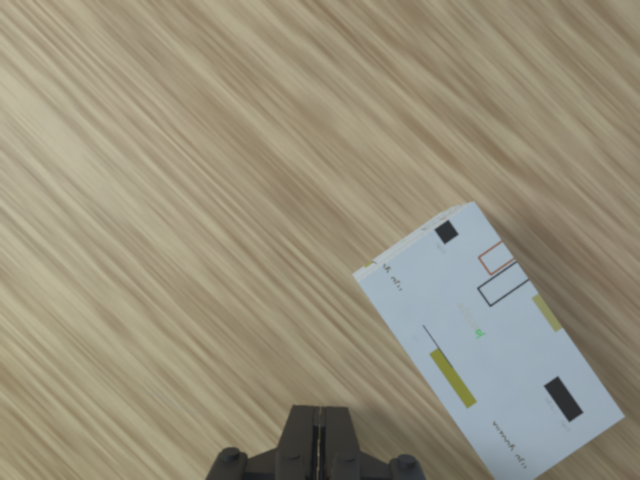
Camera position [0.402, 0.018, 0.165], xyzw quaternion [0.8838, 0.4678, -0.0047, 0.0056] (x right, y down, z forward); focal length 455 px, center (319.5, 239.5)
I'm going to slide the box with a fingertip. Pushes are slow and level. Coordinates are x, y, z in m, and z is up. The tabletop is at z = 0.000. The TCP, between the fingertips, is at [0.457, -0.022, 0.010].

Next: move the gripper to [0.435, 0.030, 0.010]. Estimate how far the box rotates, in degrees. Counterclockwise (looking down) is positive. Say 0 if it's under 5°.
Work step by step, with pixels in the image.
The push goes from [319, 436] to [410, 298].
In the image, it goes mostly up.
The center of mass is at [474, 338]. Projected to the push's height, it's at [469, 335].
The push's line passes left of the center of mass.
Pushing up, left of the center of mass, turns it clockwise.
Answer: -33
